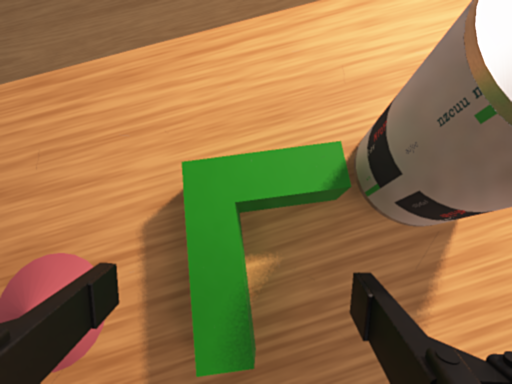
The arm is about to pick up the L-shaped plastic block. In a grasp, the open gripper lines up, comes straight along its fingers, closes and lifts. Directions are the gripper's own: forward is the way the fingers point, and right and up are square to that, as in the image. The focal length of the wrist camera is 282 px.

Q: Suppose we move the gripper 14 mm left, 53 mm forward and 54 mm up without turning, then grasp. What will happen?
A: A finger hits the L-shaped plastic block on the way in.

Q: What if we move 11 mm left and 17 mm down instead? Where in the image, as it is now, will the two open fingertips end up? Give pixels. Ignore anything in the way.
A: (95, 320) and (320, 330)

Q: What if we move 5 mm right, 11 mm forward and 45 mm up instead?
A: (137, 169) and (366, 175)
